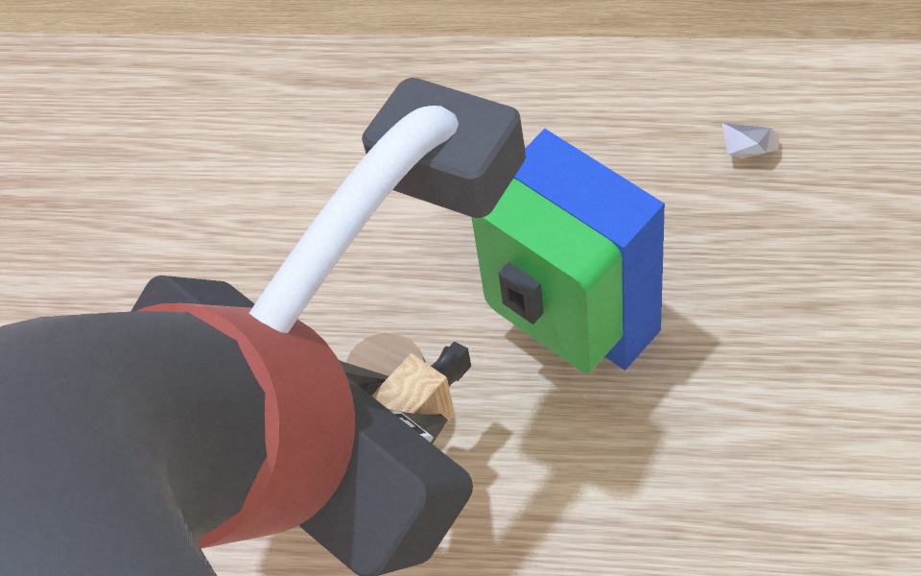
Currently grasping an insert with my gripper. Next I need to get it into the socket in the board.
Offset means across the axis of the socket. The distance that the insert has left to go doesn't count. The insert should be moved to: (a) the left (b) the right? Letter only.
b
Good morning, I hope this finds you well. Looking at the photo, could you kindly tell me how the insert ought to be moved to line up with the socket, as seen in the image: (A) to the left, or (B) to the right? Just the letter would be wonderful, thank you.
B
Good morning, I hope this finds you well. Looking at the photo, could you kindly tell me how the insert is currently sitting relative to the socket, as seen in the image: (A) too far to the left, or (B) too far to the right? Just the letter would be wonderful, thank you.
A
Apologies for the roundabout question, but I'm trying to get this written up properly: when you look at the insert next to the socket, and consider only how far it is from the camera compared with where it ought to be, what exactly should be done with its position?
Move it closer to the camera
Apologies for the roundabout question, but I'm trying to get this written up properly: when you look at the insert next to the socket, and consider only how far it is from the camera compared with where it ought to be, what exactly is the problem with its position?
It's too far from the camera
